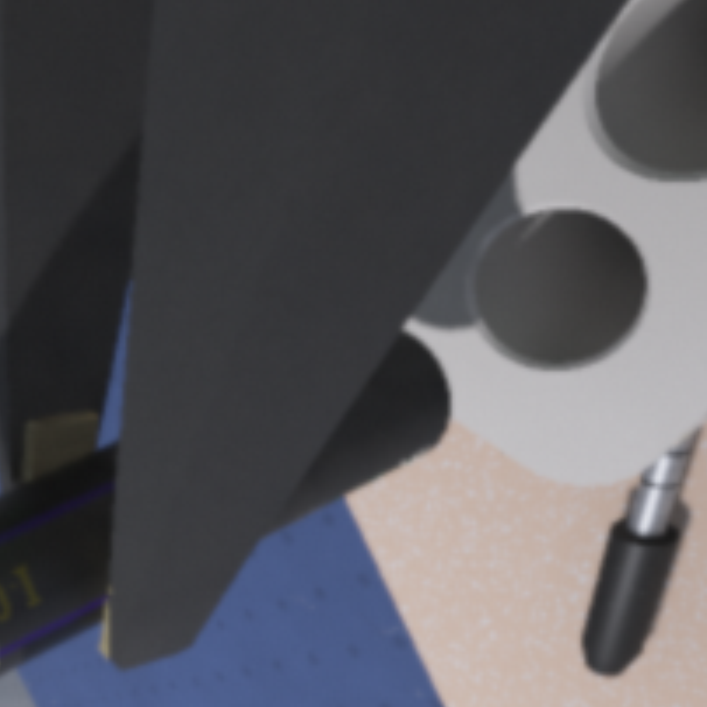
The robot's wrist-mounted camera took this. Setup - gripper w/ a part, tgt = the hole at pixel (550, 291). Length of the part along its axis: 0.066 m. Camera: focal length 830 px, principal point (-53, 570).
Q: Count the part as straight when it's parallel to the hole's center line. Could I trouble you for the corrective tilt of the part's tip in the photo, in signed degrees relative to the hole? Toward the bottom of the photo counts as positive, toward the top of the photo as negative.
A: -5°

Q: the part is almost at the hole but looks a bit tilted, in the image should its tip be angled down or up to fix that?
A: its tip should be angled up.

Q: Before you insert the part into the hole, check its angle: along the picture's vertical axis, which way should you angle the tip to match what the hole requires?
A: Up

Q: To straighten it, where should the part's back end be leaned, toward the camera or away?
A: It should be leaned toward the camera.

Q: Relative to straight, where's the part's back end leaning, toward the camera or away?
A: It's leaning away from the camera.

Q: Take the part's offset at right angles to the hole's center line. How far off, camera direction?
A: 13.5 mm too far from the camera.

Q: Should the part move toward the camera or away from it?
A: toward

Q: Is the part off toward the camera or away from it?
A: away
